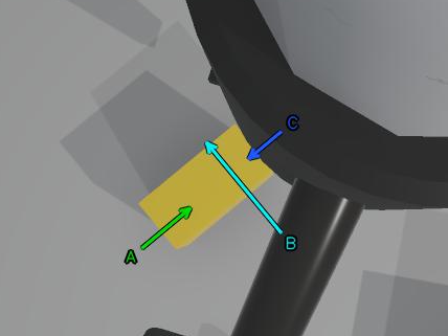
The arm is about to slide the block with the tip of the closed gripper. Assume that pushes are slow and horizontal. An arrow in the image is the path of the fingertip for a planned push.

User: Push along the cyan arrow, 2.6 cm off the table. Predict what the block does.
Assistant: It slides, and turns counterclockwise by about 60° (seen from above).
